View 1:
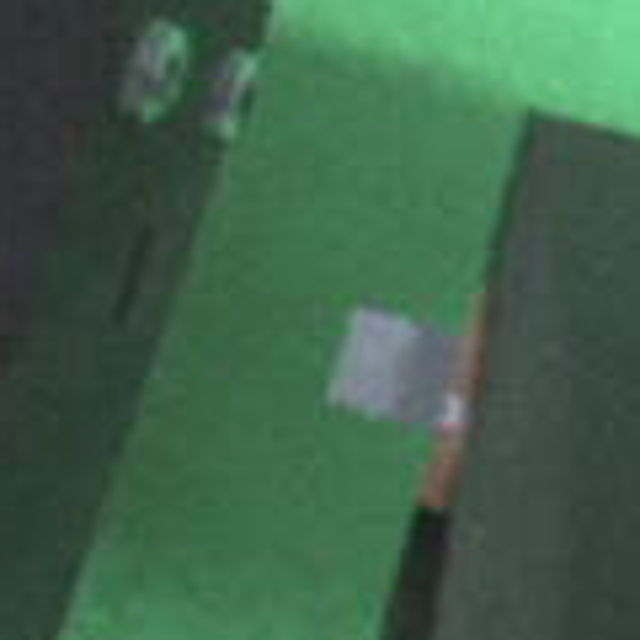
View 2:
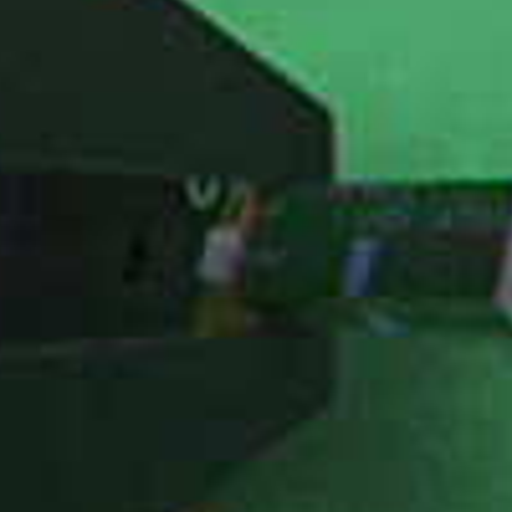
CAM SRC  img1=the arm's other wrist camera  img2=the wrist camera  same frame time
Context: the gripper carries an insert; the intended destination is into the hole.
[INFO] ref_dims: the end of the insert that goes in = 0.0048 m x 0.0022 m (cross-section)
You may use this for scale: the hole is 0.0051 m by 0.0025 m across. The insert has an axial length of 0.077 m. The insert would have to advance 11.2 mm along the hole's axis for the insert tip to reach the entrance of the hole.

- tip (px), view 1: (340, 353)
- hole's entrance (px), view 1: (132, 276)
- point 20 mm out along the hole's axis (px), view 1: (516, 411)
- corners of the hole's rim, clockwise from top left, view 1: (143, 226), (155, 227), (122, 325), (109, 326)
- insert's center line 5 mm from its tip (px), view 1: (440, 383)
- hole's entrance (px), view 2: (136, 258)
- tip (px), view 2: (210, 255)
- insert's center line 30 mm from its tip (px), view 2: (489, 258)
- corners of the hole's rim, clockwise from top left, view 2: (134, 230), (150, 239), (138, 286), (122, 278)
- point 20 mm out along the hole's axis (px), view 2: (288, 259)
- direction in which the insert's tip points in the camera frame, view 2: [-0.91, -0.01, 0.42]
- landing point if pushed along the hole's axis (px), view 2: (128, 254)
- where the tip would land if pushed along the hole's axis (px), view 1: (126, 277)
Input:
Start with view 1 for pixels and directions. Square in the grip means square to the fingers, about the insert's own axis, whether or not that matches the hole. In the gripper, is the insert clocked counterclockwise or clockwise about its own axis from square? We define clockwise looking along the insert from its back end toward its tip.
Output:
clockwise
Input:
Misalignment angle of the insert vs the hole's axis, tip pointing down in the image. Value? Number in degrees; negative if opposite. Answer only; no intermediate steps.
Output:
3
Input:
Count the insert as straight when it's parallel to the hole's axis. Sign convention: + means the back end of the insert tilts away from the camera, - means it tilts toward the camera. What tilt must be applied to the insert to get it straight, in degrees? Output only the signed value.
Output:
-6
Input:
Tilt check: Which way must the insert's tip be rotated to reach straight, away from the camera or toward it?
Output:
The tip must be rotated 6° away from the camera.
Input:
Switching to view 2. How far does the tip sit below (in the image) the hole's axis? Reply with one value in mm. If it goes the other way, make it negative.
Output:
-0.4
